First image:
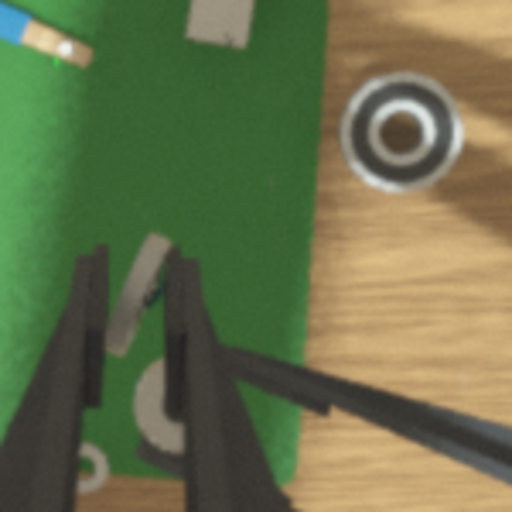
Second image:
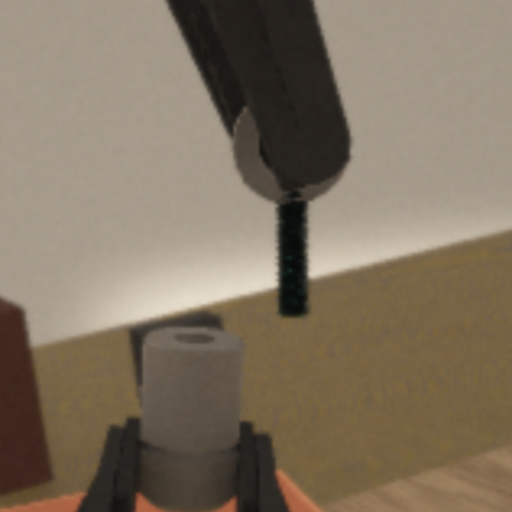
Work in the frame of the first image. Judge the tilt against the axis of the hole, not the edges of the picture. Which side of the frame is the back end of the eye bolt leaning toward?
Left
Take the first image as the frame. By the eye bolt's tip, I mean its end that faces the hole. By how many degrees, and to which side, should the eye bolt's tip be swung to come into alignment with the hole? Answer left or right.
3 degrees, left
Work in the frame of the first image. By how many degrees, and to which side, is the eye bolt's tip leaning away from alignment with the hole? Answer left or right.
3 degrees, right
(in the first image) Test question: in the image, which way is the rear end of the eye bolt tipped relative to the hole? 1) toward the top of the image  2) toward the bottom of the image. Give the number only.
2
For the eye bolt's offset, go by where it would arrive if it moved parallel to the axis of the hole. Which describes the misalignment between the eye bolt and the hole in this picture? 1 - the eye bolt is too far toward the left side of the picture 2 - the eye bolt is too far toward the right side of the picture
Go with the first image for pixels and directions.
1
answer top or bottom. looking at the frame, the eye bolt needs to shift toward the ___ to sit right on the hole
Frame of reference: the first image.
bottom
